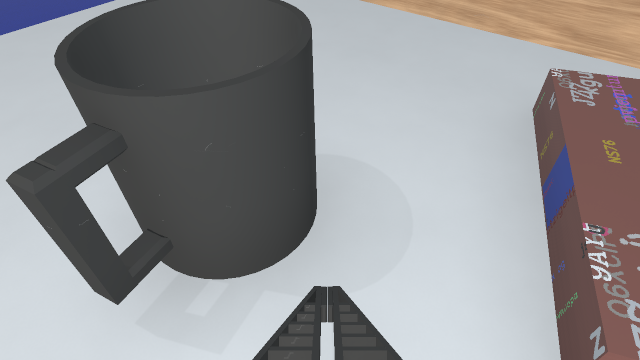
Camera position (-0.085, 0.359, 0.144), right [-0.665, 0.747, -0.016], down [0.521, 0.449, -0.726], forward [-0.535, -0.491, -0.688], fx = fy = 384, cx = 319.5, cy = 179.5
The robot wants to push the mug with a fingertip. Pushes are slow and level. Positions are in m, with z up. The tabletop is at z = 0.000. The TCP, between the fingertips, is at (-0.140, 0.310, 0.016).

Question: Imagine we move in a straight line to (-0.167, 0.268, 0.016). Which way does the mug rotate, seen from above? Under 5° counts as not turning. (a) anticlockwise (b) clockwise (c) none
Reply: a

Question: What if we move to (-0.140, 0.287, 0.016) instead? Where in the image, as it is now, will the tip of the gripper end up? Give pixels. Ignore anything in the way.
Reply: (283, 259)

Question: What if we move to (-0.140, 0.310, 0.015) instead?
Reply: (326, 295)
